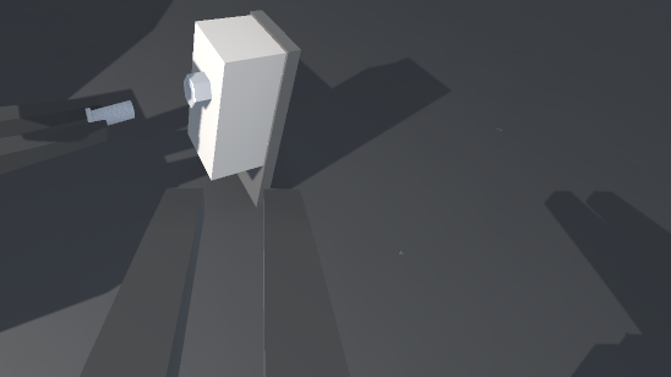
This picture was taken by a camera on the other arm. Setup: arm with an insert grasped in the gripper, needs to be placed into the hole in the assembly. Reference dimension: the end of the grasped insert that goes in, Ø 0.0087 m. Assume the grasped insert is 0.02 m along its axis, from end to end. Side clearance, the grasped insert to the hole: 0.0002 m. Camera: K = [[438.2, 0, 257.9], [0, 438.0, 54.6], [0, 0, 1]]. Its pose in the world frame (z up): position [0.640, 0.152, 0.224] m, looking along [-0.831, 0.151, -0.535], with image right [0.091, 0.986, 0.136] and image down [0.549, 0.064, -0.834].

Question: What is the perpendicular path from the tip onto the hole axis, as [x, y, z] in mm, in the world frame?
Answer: [0.1, 0.0, 4.4]

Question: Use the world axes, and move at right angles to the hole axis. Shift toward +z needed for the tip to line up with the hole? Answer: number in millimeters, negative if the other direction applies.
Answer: +4

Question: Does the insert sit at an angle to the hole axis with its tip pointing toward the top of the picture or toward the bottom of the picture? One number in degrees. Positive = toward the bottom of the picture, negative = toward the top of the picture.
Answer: -5

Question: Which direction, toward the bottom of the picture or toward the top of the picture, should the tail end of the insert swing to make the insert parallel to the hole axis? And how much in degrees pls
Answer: 5 degrees up

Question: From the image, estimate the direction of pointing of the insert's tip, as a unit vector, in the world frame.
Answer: [-0.39, 0.92, 0.09]

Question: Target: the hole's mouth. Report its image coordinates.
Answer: x=188, y=91

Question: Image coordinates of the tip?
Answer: x=132, y=109

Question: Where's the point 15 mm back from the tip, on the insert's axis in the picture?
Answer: x=100, y=117

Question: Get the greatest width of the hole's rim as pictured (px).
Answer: 18

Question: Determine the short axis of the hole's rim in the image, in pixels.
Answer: 5

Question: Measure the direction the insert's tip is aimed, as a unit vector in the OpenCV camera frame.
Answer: [0.88, -0.23, 0.41]

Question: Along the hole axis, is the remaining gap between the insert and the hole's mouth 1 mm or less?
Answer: No

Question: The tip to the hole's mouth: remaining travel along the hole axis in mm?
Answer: 28 mm

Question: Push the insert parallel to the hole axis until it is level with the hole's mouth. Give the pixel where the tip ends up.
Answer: x=188, y=98

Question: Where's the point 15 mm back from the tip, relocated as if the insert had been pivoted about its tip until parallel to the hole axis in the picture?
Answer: x=99, y=115
